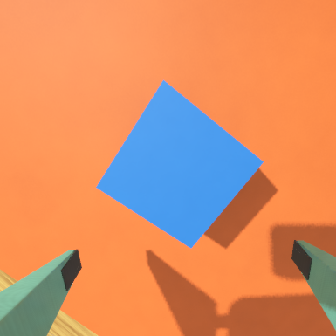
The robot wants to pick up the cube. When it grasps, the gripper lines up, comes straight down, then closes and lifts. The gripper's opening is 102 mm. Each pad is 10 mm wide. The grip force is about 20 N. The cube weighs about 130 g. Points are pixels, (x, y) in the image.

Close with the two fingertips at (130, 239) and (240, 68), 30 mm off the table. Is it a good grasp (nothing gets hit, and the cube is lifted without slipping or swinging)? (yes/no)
yes
